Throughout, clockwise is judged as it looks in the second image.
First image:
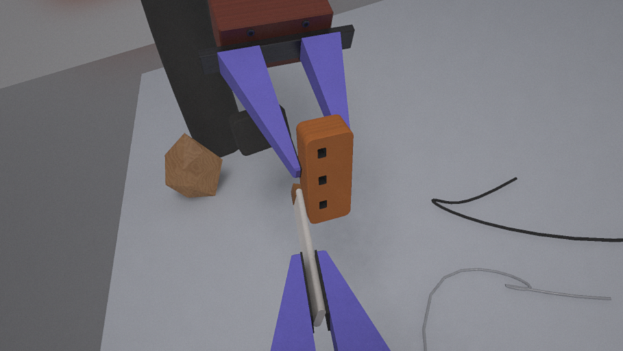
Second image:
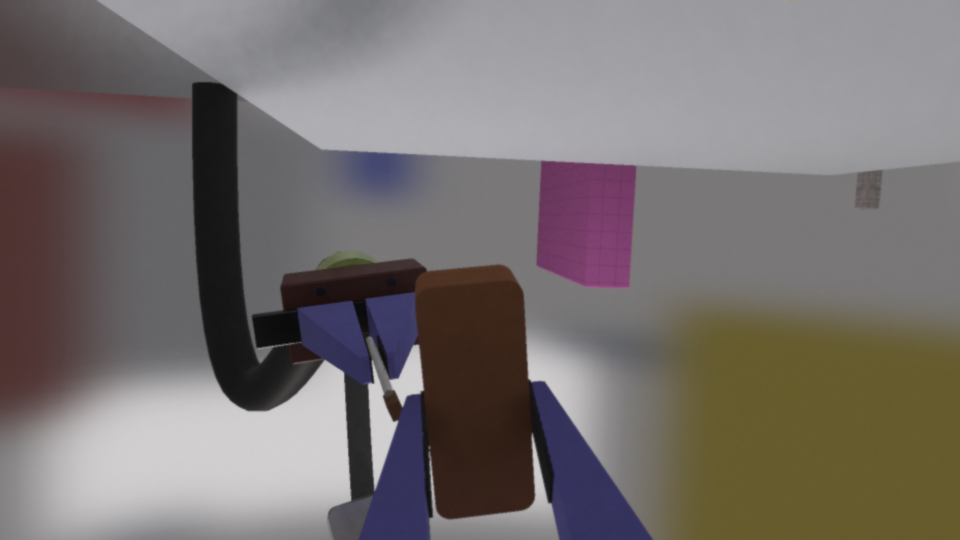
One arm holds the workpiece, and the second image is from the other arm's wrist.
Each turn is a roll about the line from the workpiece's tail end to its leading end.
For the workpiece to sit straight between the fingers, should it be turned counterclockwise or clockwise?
clockwise
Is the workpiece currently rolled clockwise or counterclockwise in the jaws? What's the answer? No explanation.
counterclockwise
